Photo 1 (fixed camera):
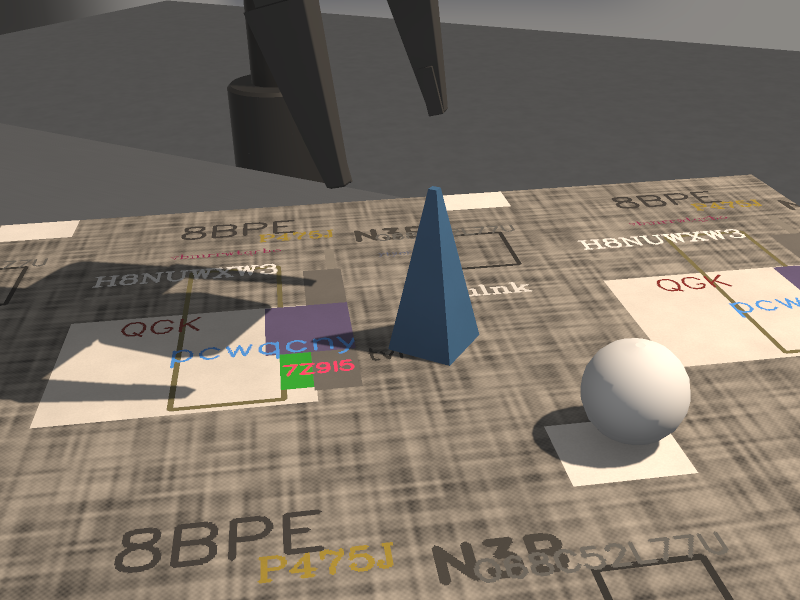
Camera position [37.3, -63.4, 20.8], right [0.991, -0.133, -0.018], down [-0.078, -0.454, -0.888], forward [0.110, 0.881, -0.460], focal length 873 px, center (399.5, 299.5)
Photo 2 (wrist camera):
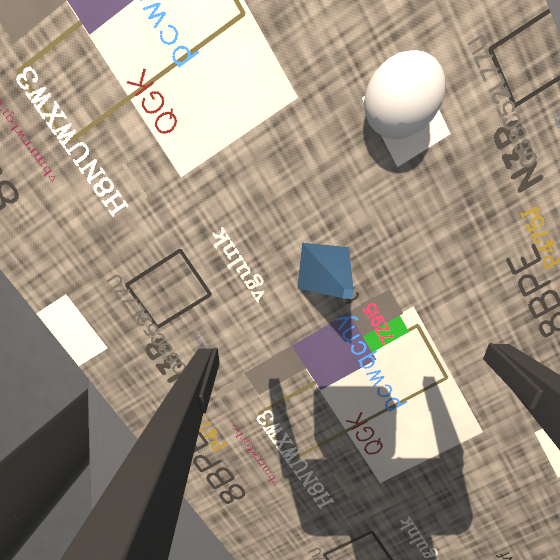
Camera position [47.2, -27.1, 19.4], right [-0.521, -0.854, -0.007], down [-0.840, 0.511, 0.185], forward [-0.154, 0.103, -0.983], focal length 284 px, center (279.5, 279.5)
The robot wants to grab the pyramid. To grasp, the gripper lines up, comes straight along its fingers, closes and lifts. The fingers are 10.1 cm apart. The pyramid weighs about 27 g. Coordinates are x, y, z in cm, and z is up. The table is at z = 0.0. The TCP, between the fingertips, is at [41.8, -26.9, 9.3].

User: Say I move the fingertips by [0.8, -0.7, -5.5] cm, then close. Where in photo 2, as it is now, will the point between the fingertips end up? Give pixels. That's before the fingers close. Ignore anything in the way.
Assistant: [331, 292]

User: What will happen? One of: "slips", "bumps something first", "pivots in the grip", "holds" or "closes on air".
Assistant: holds
